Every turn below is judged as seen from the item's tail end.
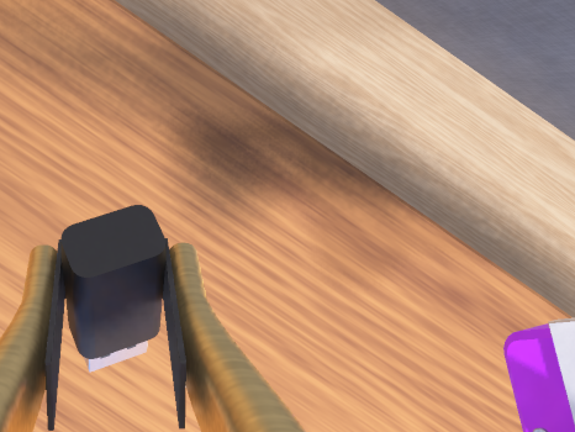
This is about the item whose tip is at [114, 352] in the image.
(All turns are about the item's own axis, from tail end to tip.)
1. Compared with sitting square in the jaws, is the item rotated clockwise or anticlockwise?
Anticlockwise

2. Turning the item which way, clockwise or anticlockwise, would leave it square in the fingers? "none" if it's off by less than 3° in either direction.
Clockwise
